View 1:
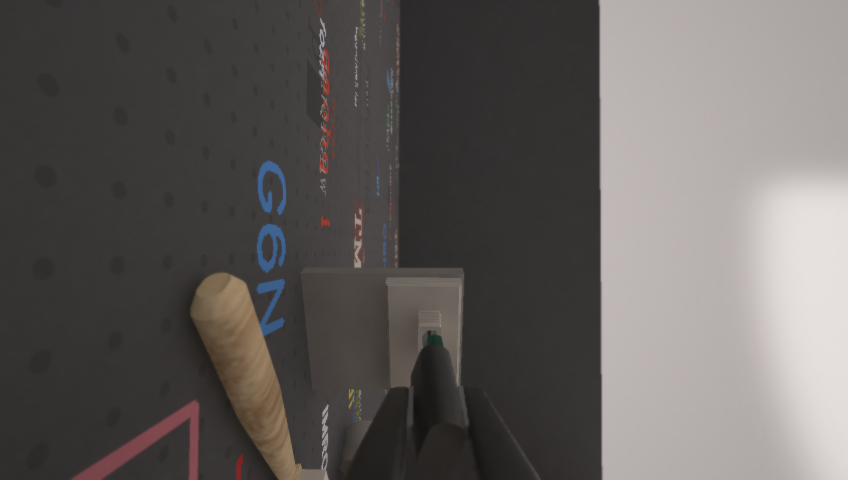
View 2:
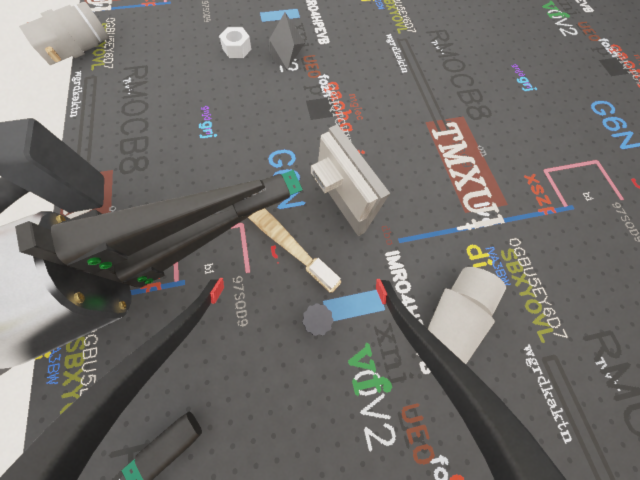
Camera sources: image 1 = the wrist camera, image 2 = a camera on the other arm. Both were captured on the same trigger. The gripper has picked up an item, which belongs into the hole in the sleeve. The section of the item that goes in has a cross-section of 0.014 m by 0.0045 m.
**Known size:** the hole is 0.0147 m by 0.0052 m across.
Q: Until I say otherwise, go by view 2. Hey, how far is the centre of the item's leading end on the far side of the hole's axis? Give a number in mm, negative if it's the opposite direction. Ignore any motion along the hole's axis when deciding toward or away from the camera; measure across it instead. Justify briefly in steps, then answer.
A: View 2: tip at (297, 180), hole at (318, 179)
View 1: tip at (428, 351), hole at (429, 348)
Let g be the gap along the axis, d the offset away from view 2's camera, and s the offset downward in view 2
s ≈ -5.3 mm
In view 2 it looks 11.9 mm out along the axis: 0.95 g + 0.31 d = 11.9
In view 1 it looks -0.4 mm across the axis (right is positive): -0.9 d - 0.44 s = -0.4
Solving: g = 11.5 mm, d = 3.0 mm
=> 3.0

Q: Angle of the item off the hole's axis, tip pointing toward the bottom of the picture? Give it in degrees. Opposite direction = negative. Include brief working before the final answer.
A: Tip at (297, 180)
30 mm back along its center line: (253, 198)
If it were straight, that would be at (255, 201)
The difference has a component of 3.6 px toward the top of the picture
At about 1.67 px/mm, that's 3.6 / 1.67 = 2.2 mm
Its back end leans asin(2.2 / 30) = 4° that way, so its tip points toward the bottom of the picture
=> 4

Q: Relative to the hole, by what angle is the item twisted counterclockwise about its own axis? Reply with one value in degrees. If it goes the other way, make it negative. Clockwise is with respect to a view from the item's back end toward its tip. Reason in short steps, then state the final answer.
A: Across its tip, its midline runs from (293, 170) to (302, 190)
Matched to the hole, that would run from (292, 172) to (302, 189)
So it's rolled about 19° clockwise
=> -19

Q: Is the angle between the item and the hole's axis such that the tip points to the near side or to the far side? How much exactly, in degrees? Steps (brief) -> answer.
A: If it were straight, the item would be seen about 76° from end-on
It's seen about 73° from end-on
Its back end leans 76 - 73 = 3° to the near side, so its tip points to the far side
=> Far side, 3°

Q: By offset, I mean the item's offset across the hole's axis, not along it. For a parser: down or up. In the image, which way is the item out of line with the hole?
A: up

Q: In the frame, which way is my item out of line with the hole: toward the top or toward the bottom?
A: top
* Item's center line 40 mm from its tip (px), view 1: (440, 440)
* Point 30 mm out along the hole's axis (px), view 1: (428, 404)
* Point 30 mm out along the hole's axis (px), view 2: (276, 200)
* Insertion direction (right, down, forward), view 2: [0.86, -0.47, 0.20]
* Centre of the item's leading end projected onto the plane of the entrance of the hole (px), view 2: (313, 172)
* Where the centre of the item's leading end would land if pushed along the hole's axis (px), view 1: (428, 333)
